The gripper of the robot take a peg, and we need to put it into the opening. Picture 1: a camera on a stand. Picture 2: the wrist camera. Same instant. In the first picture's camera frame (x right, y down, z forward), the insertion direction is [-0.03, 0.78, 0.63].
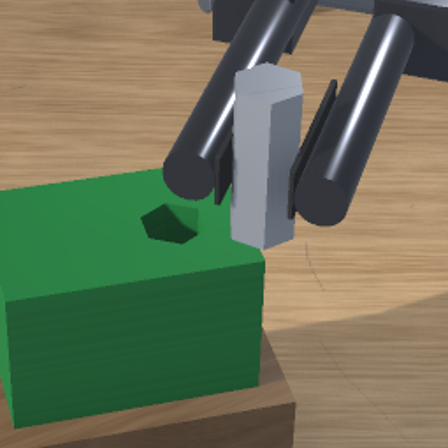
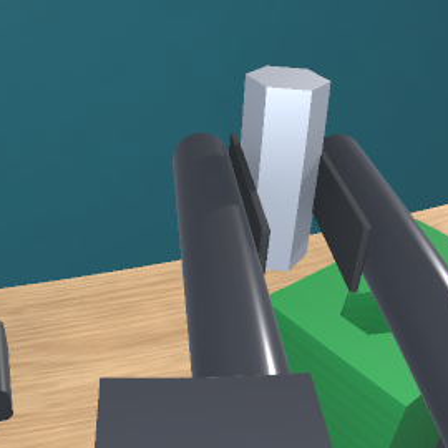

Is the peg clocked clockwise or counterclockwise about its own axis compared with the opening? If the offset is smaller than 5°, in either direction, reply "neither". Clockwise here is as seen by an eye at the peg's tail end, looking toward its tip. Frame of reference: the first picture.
Clockwise
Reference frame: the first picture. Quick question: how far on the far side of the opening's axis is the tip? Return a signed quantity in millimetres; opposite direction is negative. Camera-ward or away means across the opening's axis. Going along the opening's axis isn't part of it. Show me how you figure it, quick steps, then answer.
The first picture: tip at [261, 228], opening at [173, 223]
The second picture: tip at [269, 251], opening at [374, 312]
Let g be the gap along the axis, d the offset away from the first picture's camera, and s the offset to the right in the first picture
s ≈ 22.1 mm
In the first picture it looks -0.9 mm out along the axis: 0.79 g + 0.61 d - 0.02 s = -0.9
In the second picture it looks 7.5 mm out along the axis: 0.8 g - 0.44 d - 0.42 s = 7.5
Solving: g = 12.0 mm, d = -16.3 mm
=> -16.3
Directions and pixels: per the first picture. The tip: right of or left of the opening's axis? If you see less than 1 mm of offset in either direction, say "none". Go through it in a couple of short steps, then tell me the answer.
Tip at [261, 228], opening at [173, 223]
Gap along the axis ≈ 12.0 mm
Pushed straight in, it lands at [259, 266]
Its miss has a component of 87.2 px right
Scale that way ≈ 3.95 px/mm
Offset = 87.2 / 3.95 = 22.1 mm
=> Right
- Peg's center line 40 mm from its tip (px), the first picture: [268, 89]
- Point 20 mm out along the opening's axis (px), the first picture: [174, 159]
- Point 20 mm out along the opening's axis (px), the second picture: [392, 242]
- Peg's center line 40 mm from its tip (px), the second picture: [287, 86]
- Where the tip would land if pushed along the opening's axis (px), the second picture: [263, 291]
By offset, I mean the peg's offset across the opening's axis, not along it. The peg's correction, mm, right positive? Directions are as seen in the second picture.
27.5 mm
